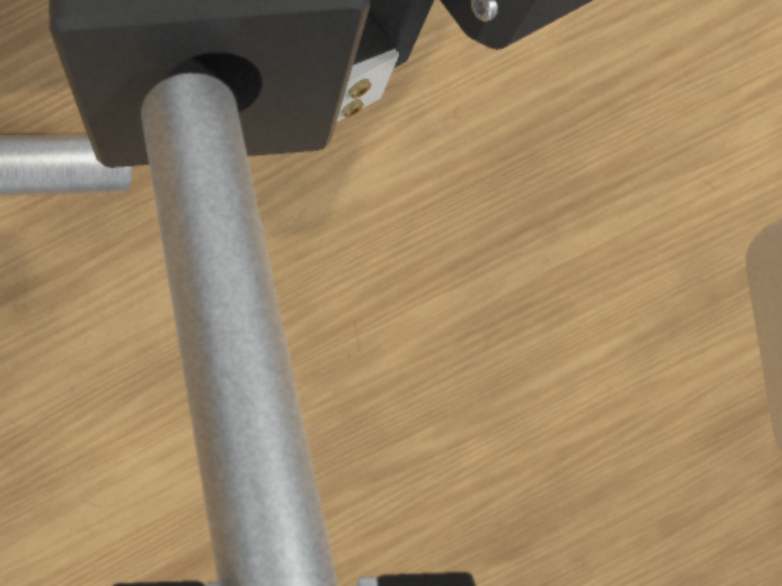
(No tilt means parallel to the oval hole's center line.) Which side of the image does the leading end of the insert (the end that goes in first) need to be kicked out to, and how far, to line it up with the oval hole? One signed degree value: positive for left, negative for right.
-5°
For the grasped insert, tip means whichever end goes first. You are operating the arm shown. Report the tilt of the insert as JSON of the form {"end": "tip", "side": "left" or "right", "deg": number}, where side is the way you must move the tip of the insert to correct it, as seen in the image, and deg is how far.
{"end": "tip", "side": "right", "deg": 5}
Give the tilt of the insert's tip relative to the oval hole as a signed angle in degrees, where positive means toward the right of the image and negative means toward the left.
-5°
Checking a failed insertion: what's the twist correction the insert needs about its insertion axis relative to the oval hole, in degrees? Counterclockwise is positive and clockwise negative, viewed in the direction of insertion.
-4°
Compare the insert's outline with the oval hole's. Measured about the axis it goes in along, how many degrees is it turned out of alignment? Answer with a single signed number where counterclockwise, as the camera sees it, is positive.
+4 degrees
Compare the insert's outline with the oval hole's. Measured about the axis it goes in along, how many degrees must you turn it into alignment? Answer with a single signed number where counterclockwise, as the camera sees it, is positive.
-4 degrees
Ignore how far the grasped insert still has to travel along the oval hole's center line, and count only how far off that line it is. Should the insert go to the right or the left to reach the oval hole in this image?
The right
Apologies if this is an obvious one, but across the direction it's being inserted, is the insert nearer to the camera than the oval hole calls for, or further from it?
nearer
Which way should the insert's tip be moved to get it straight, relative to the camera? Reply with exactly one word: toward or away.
toward
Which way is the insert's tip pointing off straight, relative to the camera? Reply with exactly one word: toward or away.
away
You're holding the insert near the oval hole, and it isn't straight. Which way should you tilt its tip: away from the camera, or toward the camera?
toward
